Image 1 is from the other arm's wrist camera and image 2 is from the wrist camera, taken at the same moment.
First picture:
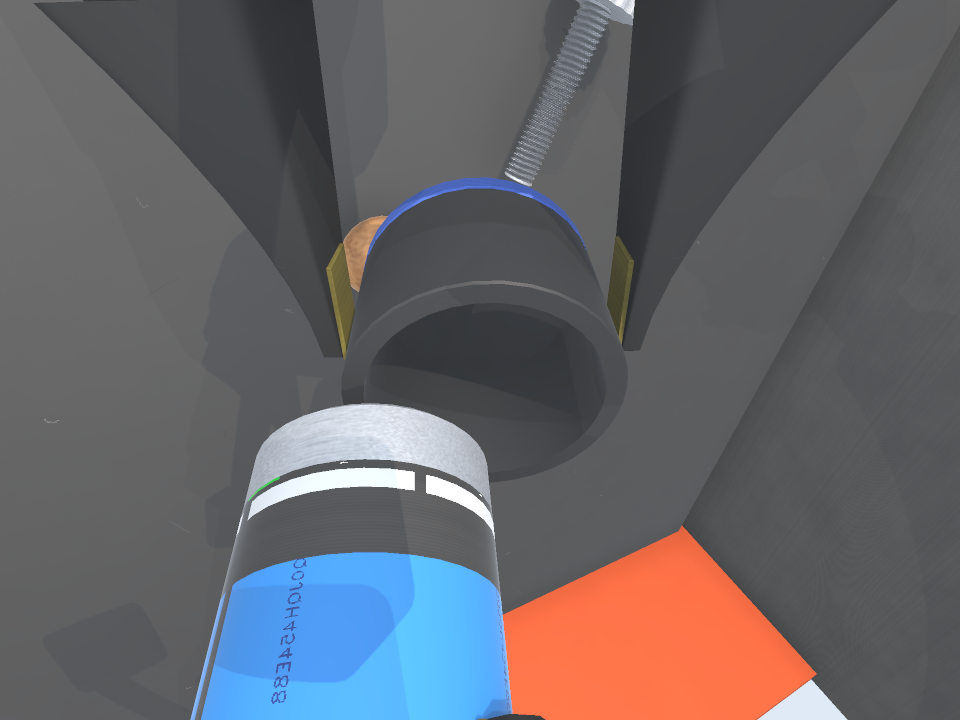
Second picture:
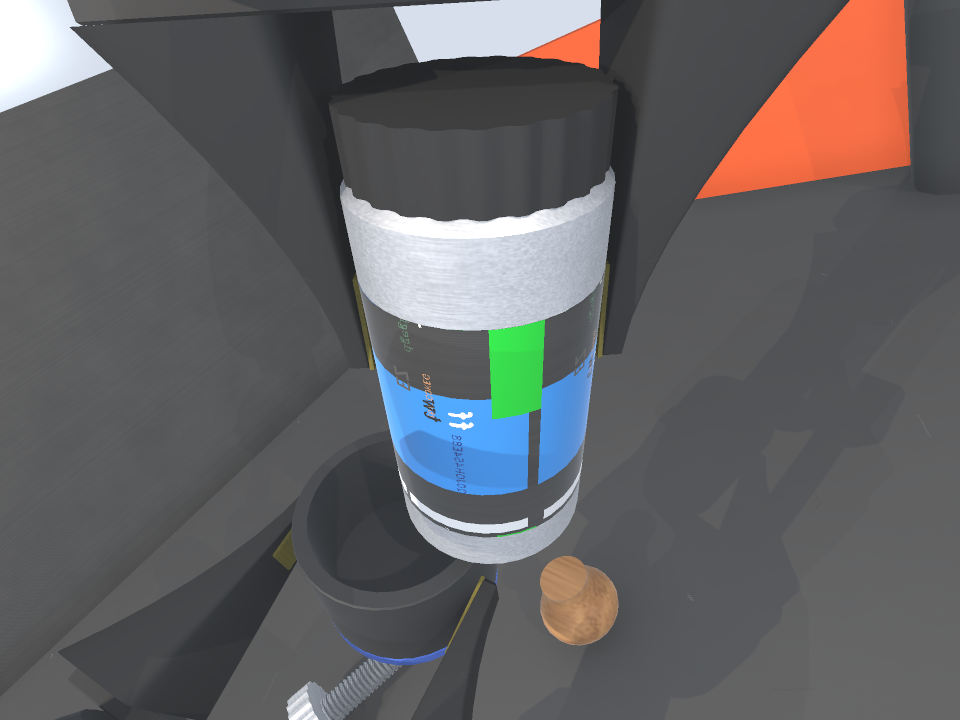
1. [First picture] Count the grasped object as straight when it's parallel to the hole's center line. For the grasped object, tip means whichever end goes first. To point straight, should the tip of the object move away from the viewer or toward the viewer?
away
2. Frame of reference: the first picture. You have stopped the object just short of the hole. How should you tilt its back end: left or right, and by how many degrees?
Left, 2°
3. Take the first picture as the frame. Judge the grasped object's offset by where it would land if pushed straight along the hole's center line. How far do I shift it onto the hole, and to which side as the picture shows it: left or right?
21.8 mm to the right
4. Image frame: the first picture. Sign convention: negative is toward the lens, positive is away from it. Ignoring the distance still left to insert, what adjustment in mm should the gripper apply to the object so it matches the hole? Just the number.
-16.5
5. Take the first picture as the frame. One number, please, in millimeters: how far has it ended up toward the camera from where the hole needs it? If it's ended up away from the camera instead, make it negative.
-16.5 mm
